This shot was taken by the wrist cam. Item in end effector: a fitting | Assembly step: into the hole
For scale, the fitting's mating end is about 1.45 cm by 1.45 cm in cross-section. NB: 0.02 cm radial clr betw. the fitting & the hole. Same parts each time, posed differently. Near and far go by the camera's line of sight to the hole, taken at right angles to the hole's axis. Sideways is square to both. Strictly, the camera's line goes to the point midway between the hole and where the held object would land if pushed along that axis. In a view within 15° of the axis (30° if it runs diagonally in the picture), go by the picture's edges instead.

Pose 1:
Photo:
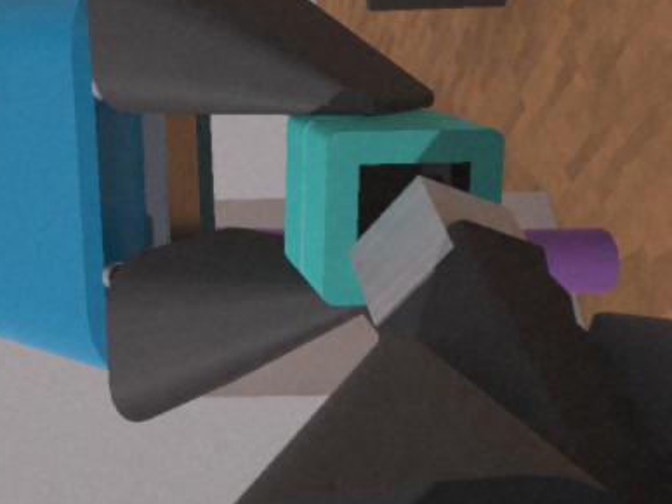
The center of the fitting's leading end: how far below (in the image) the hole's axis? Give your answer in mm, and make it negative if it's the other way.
0.0
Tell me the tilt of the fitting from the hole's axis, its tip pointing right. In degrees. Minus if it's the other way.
-2
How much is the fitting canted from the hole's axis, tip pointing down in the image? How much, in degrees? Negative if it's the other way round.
-31
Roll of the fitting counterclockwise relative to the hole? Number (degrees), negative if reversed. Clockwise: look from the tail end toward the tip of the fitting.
-25
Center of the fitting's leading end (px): [426, 227]
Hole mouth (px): [412, 218]
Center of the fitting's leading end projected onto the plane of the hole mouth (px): [412, 218]
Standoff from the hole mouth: 5.0 mm

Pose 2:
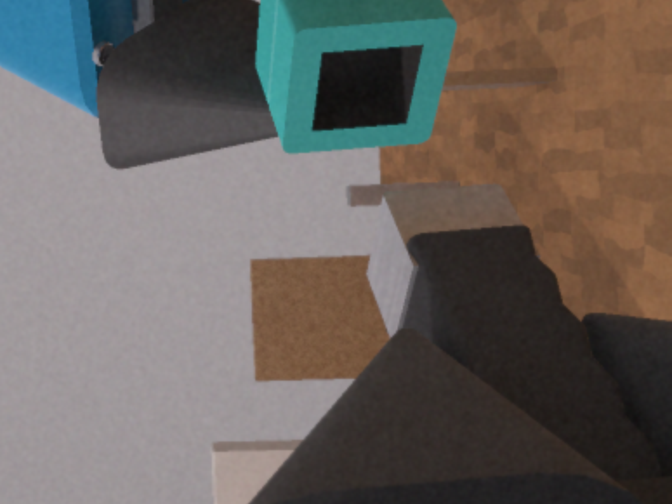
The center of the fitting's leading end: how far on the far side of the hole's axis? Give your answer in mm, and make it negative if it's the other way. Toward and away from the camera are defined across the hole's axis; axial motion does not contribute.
0.0
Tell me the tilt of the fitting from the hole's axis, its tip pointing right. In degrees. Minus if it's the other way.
0
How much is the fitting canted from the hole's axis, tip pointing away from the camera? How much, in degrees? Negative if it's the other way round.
0
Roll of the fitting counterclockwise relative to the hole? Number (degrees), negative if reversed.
0
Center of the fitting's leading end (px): [429, 227]
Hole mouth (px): [365, 89]
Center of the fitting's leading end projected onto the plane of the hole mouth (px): [365, 89]
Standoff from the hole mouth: 29.2 mm
